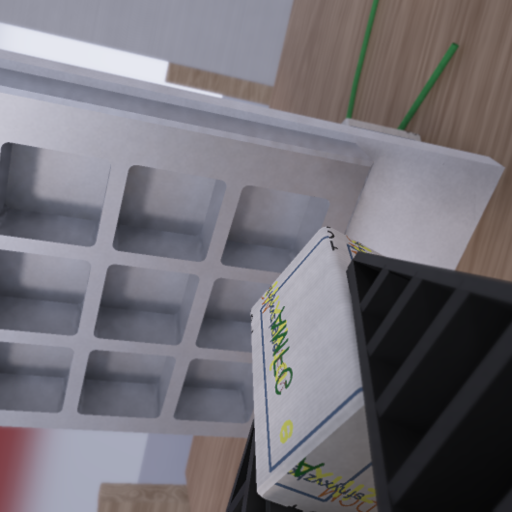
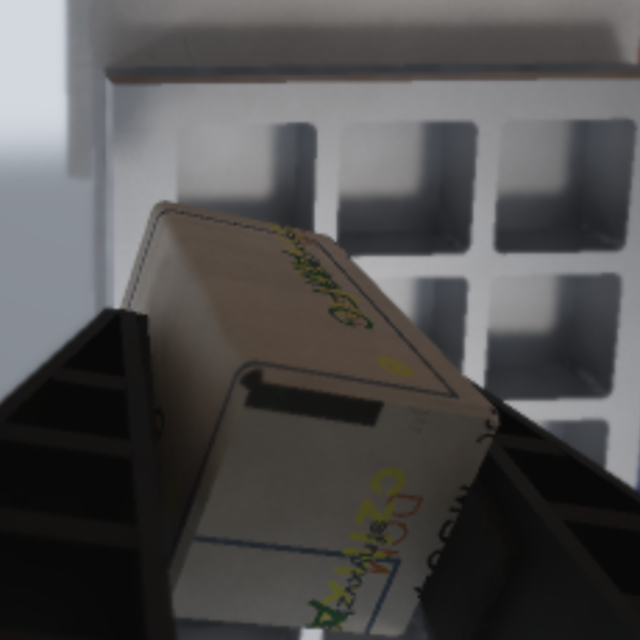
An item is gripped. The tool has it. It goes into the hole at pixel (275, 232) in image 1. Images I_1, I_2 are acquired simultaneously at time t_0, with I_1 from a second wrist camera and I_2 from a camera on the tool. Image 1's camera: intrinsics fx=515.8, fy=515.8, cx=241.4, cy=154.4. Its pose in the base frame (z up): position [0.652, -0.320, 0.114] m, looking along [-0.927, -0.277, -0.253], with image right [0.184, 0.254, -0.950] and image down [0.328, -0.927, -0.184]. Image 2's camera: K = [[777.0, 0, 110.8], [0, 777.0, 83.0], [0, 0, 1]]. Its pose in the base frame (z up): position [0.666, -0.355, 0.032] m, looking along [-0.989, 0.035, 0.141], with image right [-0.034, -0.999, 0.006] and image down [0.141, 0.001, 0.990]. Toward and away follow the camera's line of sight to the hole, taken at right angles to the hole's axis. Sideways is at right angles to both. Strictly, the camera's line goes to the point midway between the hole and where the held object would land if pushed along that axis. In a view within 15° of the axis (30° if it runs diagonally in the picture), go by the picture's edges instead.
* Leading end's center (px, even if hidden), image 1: [337, 294]
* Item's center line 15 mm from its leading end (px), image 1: [354, 365]
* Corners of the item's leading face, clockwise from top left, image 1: [324, 225], [424, 279], [348, 353], [252, 309]
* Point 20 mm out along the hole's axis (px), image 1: [295, 280]
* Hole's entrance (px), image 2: [246, 192]
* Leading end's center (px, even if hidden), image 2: [216, 303]
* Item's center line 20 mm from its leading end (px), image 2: [278, 418]
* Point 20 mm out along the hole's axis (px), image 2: [275, 231]
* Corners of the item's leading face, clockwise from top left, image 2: [157, 202], [328, 238], [269, 395], [103, 368]
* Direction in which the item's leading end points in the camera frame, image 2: [-0.16, -0.26, 0.95]
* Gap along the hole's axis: 40 mm
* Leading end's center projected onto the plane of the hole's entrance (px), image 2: [175, 202]
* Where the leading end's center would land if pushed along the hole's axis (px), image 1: [282, 190]
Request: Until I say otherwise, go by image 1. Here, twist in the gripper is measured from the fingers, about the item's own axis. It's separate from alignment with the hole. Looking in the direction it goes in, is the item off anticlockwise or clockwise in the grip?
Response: clockwise
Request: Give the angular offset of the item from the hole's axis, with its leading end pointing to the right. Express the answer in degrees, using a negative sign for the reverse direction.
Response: 10
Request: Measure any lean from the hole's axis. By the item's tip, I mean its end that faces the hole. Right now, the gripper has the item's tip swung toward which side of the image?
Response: Right
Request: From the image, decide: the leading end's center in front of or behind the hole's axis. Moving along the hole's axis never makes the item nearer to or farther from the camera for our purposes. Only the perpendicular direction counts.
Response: In front
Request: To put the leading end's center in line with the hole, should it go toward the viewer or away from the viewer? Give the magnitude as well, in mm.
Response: 10 mm away
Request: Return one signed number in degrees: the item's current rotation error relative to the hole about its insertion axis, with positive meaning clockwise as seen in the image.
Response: 16
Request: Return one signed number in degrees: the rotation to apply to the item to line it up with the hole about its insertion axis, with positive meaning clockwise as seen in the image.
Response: -16
